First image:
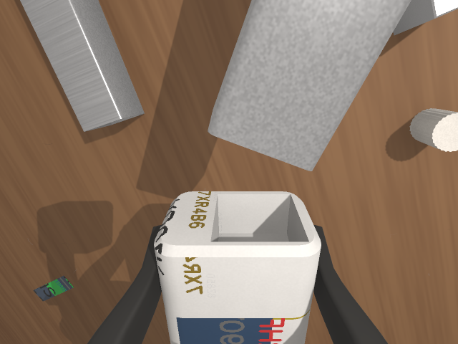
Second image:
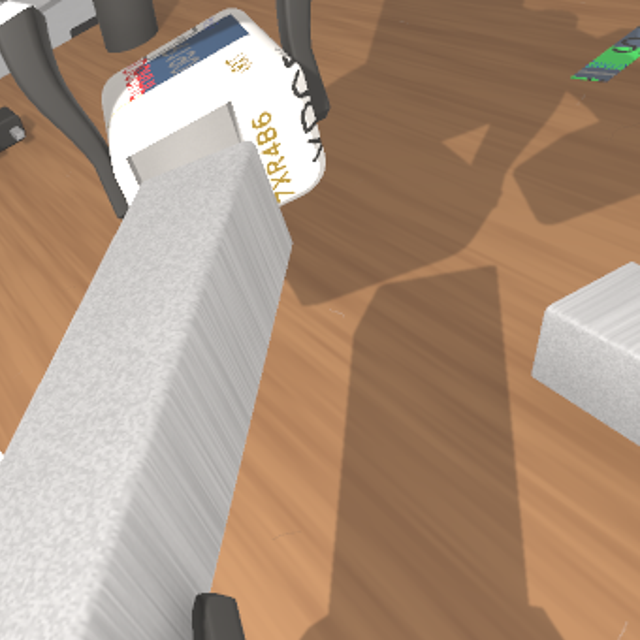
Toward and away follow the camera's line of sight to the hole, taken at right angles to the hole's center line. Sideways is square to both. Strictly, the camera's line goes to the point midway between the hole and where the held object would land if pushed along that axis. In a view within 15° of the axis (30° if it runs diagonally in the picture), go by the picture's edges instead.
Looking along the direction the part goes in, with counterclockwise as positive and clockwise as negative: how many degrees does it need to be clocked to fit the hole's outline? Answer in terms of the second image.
-2°
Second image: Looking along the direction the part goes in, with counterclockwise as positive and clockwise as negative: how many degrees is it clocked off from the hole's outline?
2°
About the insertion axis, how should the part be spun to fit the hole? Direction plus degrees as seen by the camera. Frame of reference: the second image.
CW 2°
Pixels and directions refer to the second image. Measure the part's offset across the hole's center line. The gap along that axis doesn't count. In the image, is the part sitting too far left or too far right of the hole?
Right
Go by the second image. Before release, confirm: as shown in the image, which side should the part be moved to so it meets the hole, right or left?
Left
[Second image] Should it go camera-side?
No.
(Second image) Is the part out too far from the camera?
No
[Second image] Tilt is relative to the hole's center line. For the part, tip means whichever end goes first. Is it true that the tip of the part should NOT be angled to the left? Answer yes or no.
no
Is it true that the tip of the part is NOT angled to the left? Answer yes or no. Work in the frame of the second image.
yes
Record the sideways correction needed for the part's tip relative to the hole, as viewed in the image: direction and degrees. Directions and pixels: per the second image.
Left, 22°
